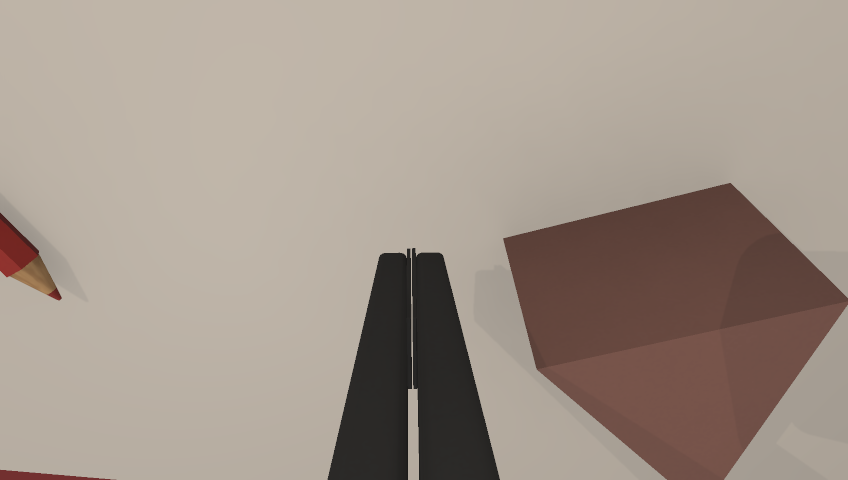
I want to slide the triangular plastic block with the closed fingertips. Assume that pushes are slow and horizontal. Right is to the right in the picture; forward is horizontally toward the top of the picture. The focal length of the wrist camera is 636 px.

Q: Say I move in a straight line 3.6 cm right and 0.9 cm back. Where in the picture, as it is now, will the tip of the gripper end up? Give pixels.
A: [602, 317]

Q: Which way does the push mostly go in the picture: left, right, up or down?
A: right

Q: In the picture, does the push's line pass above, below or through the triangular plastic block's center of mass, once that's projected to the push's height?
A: Through it

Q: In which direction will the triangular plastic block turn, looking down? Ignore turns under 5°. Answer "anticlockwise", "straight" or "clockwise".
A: straight

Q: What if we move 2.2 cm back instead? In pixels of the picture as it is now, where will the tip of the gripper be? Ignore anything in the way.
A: [412, 373]

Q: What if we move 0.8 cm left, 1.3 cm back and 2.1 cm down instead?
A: [375, 277]

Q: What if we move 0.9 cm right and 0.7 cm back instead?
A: [457, 310]
